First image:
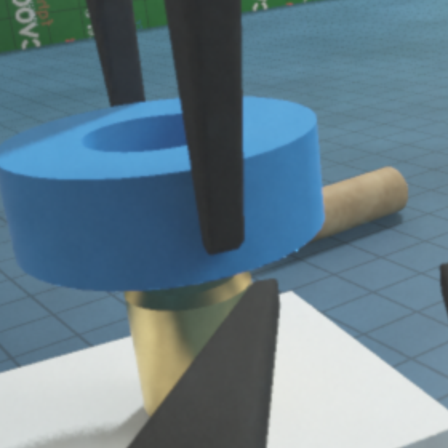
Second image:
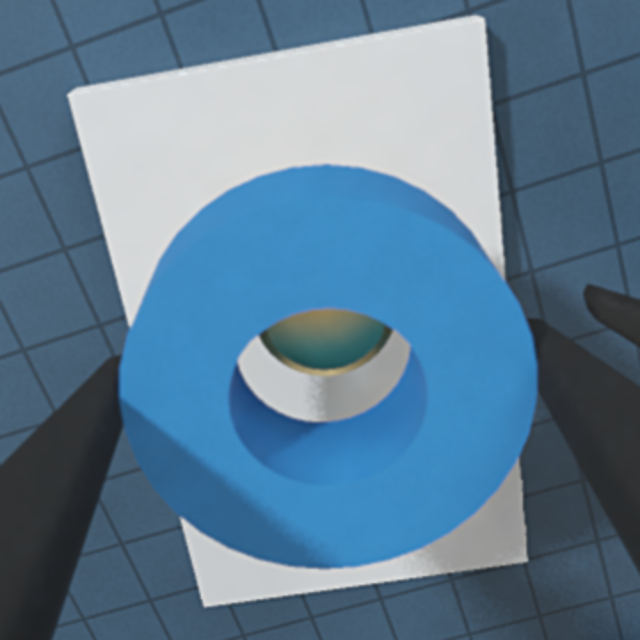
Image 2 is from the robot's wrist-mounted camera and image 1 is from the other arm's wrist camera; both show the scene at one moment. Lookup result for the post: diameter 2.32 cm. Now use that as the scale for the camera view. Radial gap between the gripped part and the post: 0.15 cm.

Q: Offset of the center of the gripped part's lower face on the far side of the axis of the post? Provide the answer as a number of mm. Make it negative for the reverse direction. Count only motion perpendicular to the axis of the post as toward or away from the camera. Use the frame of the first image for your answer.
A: 0.6

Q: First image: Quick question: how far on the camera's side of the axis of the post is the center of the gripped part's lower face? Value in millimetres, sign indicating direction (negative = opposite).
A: -0.6

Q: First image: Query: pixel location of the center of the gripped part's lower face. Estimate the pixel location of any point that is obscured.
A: (172, 229)

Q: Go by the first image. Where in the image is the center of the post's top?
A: (186, 273)

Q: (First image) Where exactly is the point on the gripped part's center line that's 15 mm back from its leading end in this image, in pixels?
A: (160, 147)

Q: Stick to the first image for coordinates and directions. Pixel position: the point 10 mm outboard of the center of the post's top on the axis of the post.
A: (178, 222)

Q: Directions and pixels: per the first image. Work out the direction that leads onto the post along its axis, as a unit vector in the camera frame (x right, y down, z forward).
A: [0.08, 0.92, 0.39]

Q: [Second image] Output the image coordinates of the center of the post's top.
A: (325, 315)

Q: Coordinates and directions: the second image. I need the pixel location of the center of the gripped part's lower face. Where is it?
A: (322, 344)

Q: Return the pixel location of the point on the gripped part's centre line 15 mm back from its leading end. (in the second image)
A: (326, 390)

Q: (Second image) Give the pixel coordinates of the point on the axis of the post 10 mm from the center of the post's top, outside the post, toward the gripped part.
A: (328, 341)

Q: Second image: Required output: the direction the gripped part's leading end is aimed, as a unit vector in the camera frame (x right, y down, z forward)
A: [0.00, -0.40, 0.92]

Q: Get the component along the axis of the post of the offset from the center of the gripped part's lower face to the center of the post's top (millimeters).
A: 8.6 mm

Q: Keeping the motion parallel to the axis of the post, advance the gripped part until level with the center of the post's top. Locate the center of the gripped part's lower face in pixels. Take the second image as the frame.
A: (320, 322)

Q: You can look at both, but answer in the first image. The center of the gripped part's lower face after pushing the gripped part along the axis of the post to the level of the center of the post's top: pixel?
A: (179, 273)

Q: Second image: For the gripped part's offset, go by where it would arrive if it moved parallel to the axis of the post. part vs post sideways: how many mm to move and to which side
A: 0.8 mm, right

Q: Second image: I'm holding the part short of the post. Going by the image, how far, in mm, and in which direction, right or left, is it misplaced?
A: 0.8 mm, left
